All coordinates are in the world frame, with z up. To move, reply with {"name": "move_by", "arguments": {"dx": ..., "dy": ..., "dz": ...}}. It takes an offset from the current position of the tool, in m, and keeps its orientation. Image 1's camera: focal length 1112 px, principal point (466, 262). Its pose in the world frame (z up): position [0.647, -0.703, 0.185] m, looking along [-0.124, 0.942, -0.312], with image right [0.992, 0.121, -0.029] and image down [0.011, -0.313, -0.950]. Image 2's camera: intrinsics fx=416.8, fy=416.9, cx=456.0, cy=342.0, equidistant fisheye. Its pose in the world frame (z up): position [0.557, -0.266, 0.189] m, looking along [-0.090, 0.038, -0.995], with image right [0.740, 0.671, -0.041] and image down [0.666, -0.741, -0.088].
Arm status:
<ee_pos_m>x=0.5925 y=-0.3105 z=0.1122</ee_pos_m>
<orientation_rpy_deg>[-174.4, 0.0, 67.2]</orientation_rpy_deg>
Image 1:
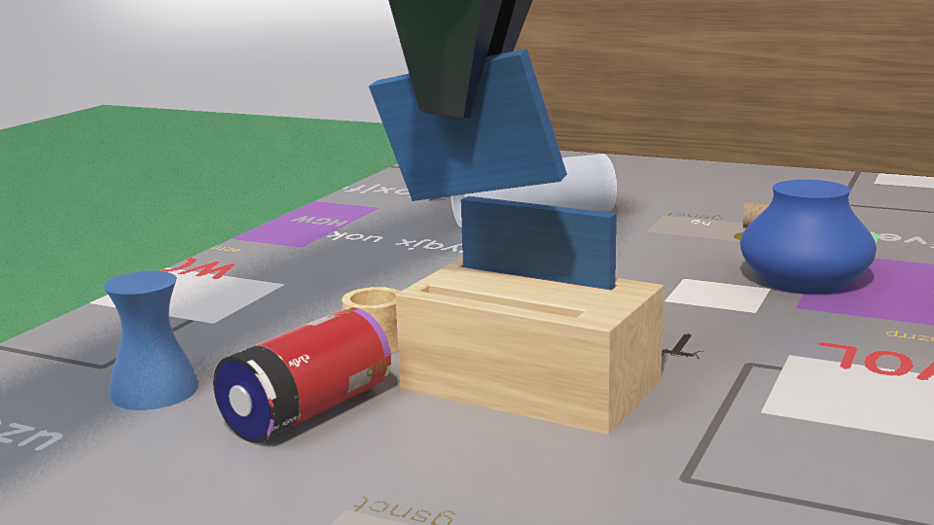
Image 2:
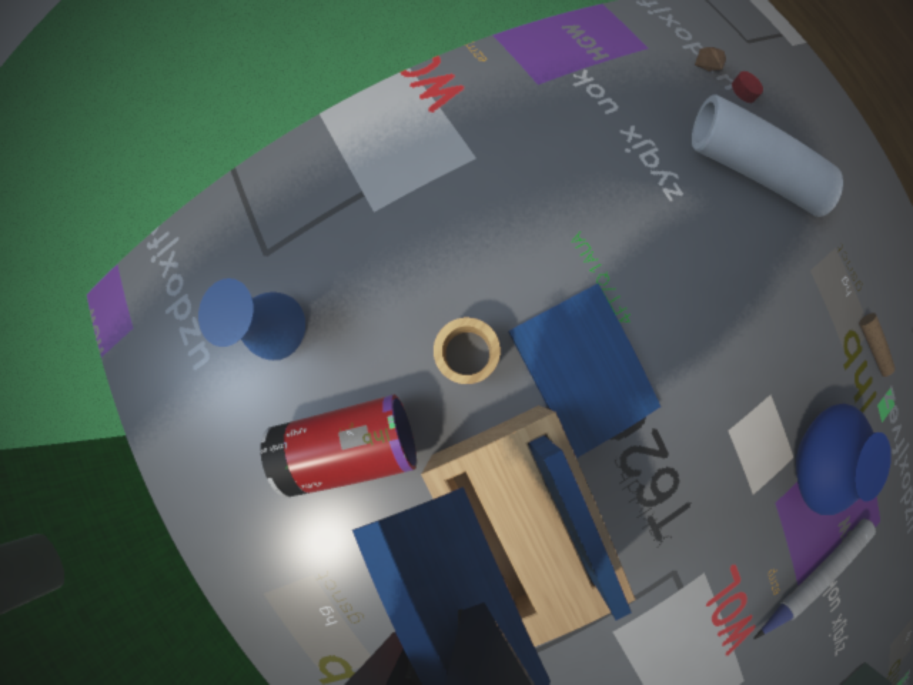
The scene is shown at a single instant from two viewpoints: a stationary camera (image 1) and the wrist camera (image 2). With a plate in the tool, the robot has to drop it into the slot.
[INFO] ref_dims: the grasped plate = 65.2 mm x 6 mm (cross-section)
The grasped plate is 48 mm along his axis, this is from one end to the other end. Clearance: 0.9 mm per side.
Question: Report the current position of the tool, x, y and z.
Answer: x=0.5925 y=-0.3105 z=0.1122
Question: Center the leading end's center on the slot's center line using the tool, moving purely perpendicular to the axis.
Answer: {"name": "move_by", "arguments": {"dx": 0.0040, "dy": -0.0037, "dz": 0.0000}}
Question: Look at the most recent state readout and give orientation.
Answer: [-174.4, 0.0, 67.2]
